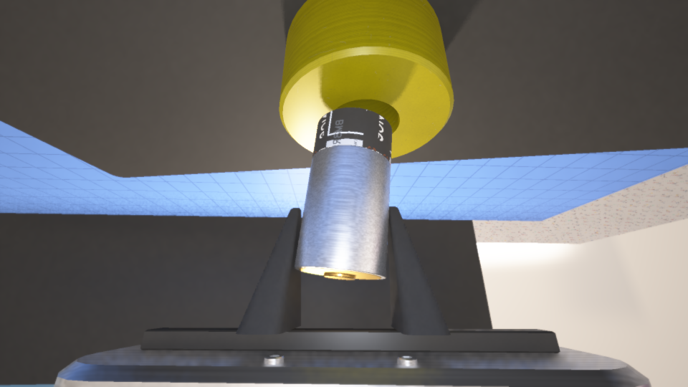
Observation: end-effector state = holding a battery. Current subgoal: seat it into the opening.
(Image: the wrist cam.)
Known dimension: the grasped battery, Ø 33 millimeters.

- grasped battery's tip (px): (354, 131)
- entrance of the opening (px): (363, 124)
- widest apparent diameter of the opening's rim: 72 px
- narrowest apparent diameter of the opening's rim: 44 px
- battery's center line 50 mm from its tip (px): (342, 243)
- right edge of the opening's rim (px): (399, 122)
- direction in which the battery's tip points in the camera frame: [0.10, -0.93, 0.36]
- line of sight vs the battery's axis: 56°
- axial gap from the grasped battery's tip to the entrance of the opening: 9 mm
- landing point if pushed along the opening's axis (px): (354, 114)

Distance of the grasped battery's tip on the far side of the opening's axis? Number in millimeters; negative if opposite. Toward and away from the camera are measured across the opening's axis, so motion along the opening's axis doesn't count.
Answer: -7

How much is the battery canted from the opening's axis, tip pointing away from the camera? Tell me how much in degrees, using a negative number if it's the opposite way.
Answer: 0
